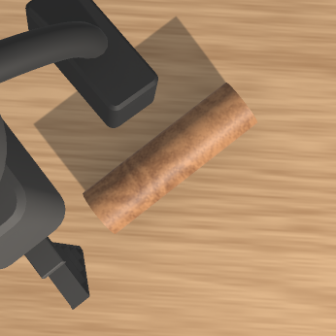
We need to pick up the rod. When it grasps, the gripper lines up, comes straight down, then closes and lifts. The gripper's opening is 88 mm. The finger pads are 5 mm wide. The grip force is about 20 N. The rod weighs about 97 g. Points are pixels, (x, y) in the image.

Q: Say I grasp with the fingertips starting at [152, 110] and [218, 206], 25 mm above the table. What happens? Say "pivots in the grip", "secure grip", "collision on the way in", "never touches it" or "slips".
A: secure grip
